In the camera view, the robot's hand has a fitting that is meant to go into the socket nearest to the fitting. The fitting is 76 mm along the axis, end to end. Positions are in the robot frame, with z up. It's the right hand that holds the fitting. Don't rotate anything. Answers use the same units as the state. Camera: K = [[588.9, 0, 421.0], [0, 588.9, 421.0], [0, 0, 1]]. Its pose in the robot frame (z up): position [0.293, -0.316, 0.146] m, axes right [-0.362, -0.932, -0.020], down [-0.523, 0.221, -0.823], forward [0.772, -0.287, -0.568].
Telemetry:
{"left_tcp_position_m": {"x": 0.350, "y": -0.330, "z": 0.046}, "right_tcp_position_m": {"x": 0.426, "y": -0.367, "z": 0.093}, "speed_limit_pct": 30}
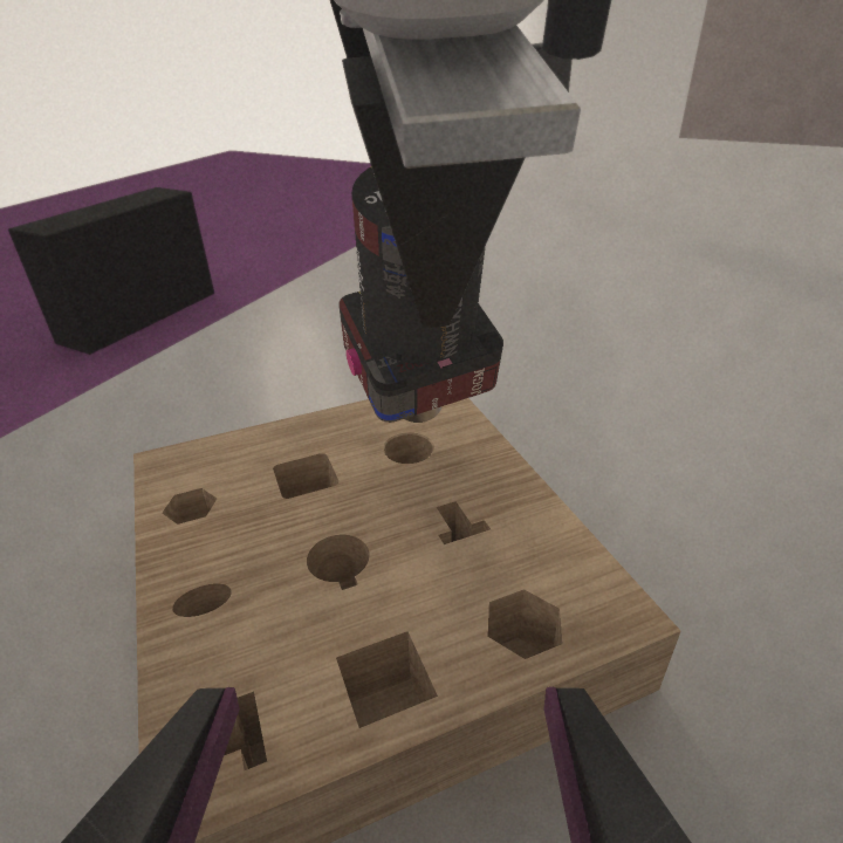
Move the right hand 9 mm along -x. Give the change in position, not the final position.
{"x": -0.009, "y": 0.000, "z": 0.000}

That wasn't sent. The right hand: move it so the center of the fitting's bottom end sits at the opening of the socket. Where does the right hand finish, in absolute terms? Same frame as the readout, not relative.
{"x": 0.426, "y": -0.363, "z": 0.076}
